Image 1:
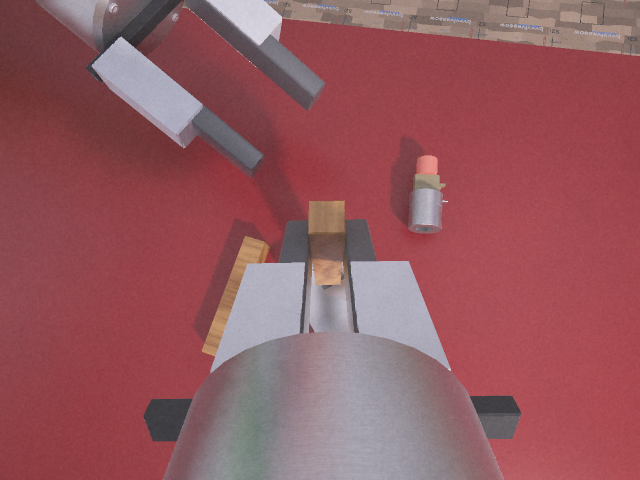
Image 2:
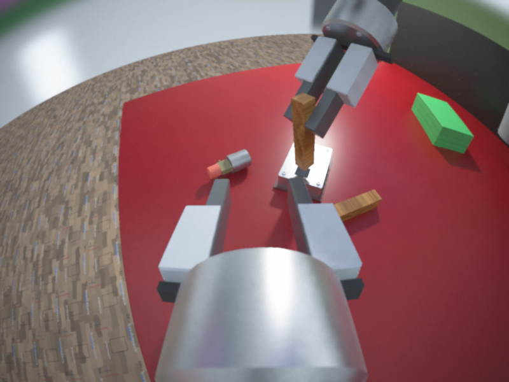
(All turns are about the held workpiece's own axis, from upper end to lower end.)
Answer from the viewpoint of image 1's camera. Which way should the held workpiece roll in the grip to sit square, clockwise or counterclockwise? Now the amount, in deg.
0 deg
